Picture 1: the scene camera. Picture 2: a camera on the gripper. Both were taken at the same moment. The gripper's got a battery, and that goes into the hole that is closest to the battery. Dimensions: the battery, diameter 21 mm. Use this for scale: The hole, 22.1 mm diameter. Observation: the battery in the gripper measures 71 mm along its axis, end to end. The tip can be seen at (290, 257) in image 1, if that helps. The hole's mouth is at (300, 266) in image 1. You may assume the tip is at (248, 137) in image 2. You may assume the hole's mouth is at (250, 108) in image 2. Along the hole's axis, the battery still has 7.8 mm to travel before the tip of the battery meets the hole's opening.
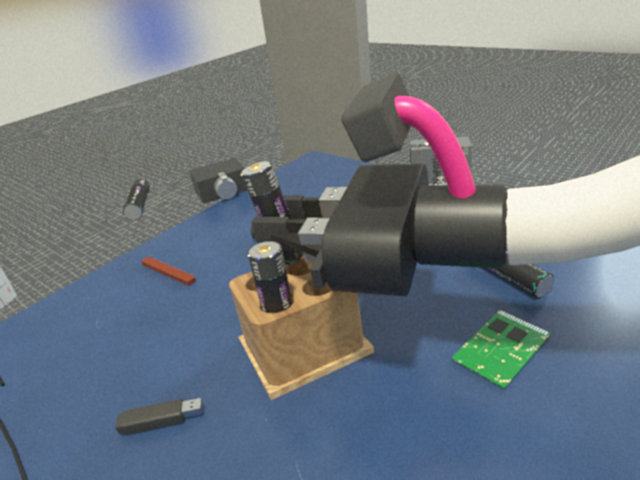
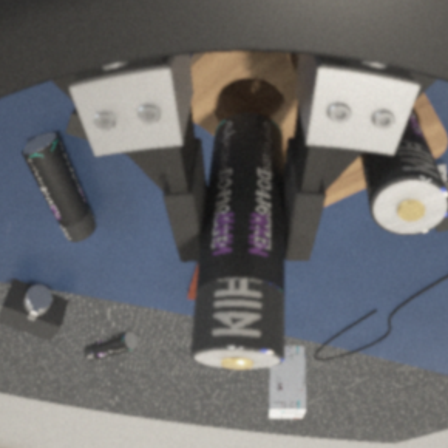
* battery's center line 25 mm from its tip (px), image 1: (278, 227)
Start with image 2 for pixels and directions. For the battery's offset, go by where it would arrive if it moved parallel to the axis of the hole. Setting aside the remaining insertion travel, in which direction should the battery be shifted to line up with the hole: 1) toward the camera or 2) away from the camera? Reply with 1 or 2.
1
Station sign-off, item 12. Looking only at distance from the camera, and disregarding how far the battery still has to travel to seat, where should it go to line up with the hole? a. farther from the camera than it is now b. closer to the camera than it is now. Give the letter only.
b
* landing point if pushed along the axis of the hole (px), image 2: (251, 124)
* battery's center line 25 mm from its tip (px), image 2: (245, 196)
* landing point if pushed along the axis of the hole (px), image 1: (292, 266)
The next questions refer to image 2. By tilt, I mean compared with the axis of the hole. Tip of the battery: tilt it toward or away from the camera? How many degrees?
Away, 8°
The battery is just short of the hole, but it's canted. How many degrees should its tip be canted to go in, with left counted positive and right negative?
-4°
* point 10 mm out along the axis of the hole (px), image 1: (298, 254)
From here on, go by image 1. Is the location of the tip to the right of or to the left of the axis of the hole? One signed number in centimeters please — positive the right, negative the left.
-0.58
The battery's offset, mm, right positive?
-5.8 mm
